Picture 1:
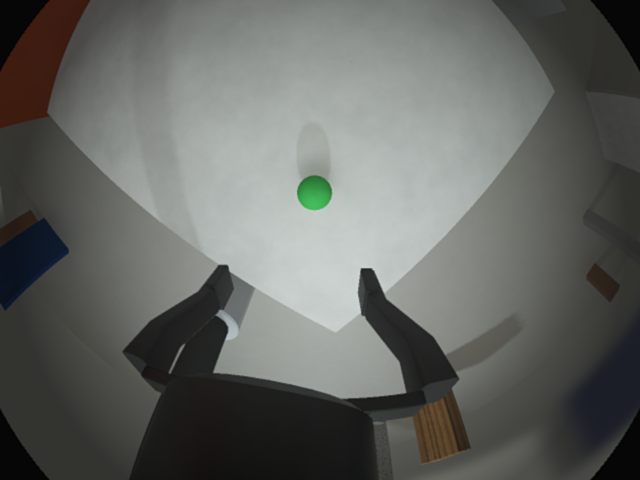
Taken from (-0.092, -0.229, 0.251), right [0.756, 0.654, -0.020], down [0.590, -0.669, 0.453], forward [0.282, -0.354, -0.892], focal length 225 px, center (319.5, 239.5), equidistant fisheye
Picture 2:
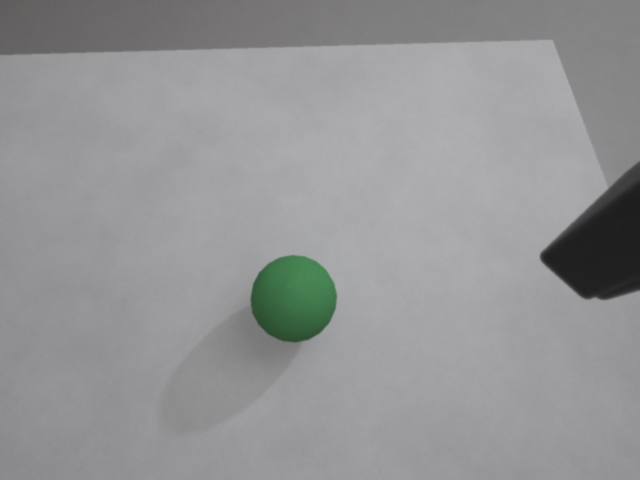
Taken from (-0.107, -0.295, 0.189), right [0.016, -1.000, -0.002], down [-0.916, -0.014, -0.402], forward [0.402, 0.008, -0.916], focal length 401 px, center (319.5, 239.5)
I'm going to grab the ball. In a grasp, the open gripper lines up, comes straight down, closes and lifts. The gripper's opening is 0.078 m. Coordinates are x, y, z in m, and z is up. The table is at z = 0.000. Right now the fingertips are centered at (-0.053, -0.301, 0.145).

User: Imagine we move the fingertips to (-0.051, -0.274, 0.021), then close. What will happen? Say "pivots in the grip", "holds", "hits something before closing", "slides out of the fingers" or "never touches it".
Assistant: holds

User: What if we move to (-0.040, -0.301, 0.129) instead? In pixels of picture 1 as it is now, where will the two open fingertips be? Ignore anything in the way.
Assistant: (255, 274) and (369, 276)

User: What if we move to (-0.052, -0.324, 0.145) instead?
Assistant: (219, 297) and (335, 303)

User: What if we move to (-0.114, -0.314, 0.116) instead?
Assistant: (175, 216) and (272, 214)

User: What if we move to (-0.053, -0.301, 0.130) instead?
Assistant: (239, 264) and (355, 266)
